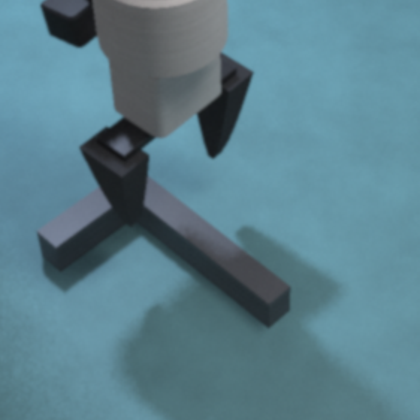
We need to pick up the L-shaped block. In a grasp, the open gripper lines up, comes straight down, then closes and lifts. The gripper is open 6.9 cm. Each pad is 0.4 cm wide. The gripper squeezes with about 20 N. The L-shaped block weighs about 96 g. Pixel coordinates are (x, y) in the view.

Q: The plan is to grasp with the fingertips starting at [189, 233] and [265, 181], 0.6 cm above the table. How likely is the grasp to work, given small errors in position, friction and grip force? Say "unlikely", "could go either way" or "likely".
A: unlikely
